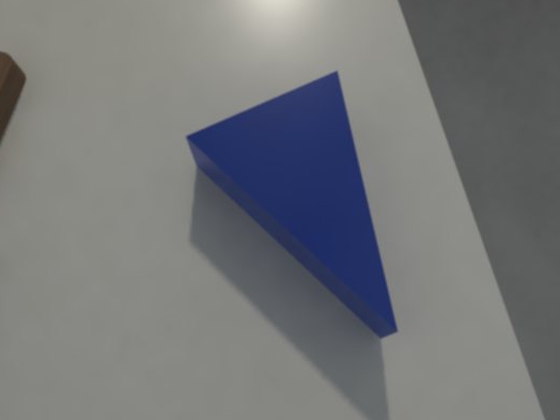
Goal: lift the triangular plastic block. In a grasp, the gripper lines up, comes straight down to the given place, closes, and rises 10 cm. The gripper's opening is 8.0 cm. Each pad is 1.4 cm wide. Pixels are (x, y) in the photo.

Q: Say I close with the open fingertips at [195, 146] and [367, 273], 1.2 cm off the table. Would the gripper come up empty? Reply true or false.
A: true
